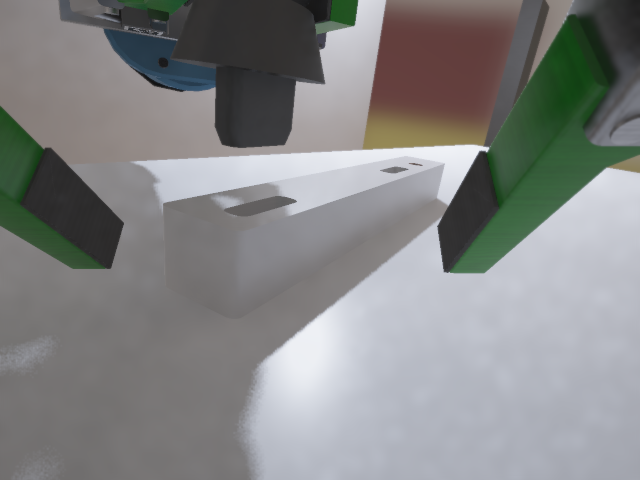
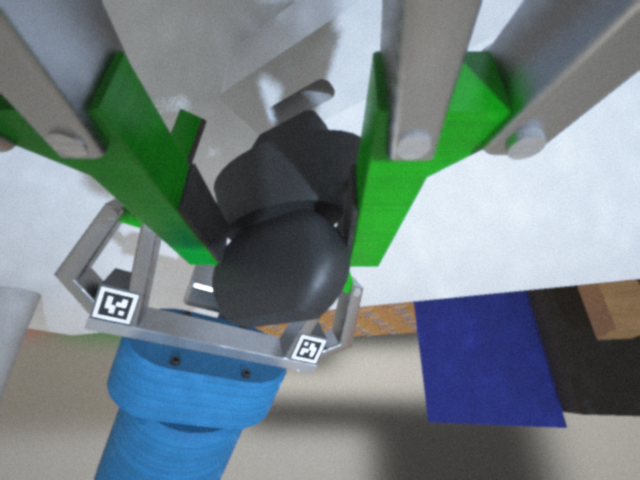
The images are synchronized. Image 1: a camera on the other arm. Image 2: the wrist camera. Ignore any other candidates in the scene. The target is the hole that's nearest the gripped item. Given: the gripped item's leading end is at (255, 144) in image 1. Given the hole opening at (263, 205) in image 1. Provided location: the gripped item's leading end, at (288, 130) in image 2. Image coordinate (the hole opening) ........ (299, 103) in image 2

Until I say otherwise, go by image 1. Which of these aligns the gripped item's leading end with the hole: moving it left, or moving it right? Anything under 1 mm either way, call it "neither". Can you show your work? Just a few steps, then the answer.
Tip at (255, 144), hole at (263, 205)
Gap along the axis ≈ 18.6 mm
Pushed straight in, it lands at (252, 201)
Its miss has a component of 11.6 px left
Scale that way ≈ 3.09 px/mm
Offset = 11.6 / 3.09 = 3.8 mm
So: right

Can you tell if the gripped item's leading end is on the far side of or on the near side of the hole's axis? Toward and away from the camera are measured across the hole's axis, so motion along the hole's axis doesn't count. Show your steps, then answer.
Image 1: tip at (255, 144), hole at (263, 205)
Image 2: tip at (288, 130), hole at (299, 103)
Let g be the gap along the axis, d the offset away from image 1's camera, and s the offset to the right in image 1
s ≈ -3.8 mm
In image 1 it looks 18.7 mm out along the axis: 0.96 g + 0.28 d = 18.7
In image 2 it looks 8.9 mm out along the axis: 0.64 g - 0.75 d + 0.16 s = 8.9
Solving: g = 18.6 mm, d = 3.2 mm
So: far side

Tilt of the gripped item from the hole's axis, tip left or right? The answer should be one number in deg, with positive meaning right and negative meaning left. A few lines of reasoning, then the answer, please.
Tip at (255, 144)
30 mm back along its center line: (261, 37)
If it were straight, that would be at (261, 37)
The difference has a component of 0.0 px right
At about 3.57 px/mm, that's 0.0 / 3.57 = 0.0 mm
Its tail end leans asin(0.0 / 30) = 0° that way
So: 0

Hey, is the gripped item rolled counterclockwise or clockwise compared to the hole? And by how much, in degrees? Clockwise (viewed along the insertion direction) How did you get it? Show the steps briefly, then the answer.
Across its tip, its midline runs from (245, 142) to (265, 146)
Matched to the hole, that would run from (245, 142) to (265, 146)
So it's rolled about 0°
So: 0°

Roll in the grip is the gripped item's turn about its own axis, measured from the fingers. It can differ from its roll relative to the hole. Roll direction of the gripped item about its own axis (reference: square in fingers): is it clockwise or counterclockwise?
counterclockwise
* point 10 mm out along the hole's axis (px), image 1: (265, 174)
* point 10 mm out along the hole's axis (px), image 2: (297, 122)
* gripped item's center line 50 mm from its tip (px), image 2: (277, 261)
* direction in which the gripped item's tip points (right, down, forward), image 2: [0.02, -0.89, 0.45]
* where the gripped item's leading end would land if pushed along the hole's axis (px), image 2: (291, 94)

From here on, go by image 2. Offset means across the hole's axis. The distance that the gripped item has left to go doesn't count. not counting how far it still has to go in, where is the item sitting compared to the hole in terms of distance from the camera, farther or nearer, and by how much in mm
nearer, 3.9 mm

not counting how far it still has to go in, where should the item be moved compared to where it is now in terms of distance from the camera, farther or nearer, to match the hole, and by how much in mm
farther, 3.9 mm

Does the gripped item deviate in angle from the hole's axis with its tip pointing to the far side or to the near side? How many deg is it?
0°
